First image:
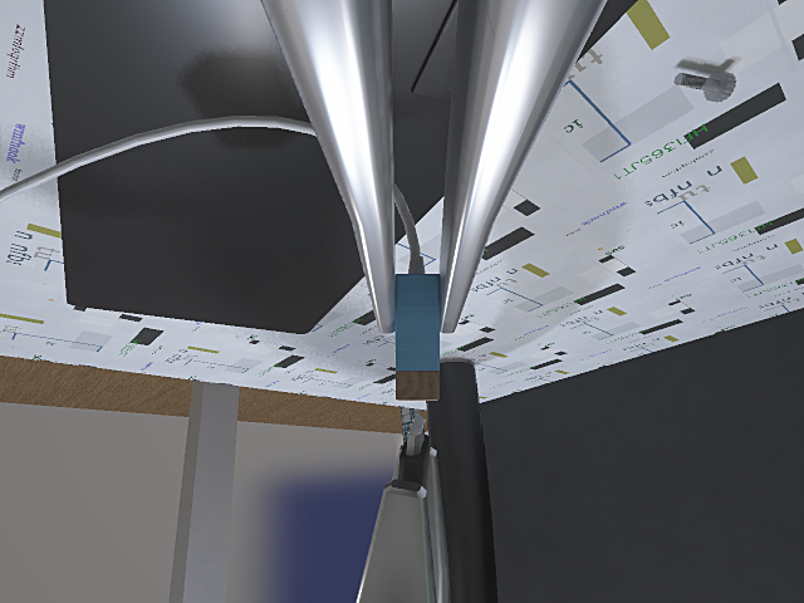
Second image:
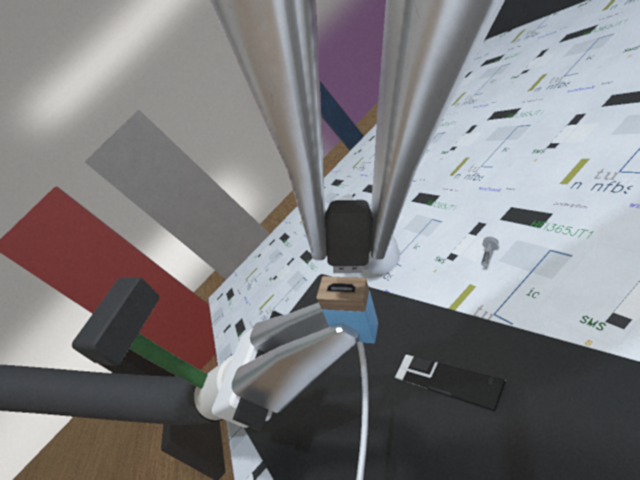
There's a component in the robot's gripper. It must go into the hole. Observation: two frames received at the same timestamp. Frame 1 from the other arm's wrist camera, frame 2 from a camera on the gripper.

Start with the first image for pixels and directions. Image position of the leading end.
(417, 424)
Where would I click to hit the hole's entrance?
(416, 391)
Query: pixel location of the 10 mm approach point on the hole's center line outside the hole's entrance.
(416, 419)
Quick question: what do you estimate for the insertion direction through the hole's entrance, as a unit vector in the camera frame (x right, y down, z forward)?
[0.00, -1.00, -0.06]
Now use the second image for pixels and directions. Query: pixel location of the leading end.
(347, 269)
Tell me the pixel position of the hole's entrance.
(341, 287)
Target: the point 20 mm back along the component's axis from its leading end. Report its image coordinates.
(348, 244)
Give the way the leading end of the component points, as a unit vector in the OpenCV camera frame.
[0.04, 0.63, 0.77]
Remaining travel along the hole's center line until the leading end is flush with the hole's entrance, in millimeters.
14.1 mm
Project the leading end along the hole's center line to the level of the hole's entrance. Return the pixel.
(353, 287)
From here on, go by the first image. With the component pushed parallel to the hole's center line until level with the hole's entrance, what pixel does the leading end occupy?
(417, 387)
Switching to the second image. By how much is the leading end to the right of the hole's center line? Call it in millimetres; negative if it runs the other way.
5.8
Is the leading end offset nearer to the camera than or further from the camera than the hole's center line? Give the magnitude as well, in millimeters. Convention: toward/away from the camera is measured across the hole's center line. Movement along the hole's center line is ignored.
nearer, 2.2 mm
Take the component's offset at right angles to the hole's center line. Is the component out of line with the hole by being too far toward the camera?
Yes
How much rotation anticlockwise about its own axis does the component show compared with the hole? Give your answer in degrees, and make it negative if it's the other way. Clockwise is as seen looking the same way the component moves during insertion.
12
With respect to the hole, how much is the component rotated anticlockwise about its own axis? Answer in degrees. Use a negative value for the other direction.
12
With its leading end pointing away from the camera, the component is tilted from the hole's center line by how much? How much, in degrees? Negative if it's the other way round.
8
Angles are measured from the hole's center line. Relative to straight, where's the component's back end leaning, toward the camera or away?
It's leaning toward the camera.
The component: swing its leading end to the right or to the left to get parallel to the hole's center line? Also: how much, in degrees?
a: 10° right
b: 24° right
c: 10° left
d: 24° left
a
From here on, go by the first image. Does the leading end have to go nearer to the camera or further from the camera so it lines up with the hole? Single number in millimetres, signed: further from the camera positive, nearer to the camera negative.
-6.2
